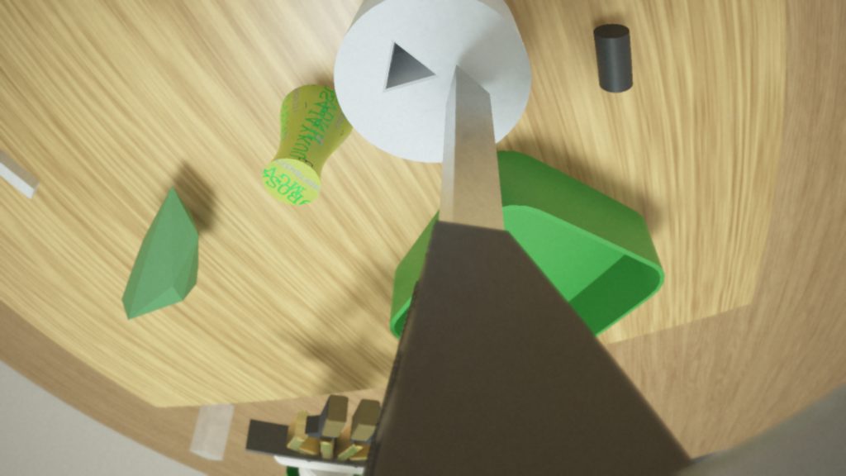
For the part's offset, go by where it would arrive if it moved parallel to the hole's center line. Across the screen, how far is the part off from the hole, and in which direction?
19 mm to the right
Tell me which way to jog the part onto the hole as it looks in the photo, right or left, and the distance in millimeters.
Left, 19 millimeters
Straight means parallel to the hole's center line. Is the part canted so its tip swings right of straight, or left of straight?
Right
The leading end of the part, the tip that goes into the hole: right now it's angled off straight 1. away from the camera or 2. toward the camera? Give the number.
1
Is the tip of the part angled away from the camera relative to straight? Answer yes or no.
yes
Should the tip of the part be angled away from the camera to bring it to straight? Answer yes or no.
no
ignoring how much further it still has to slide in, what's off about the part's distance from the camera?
it's too far
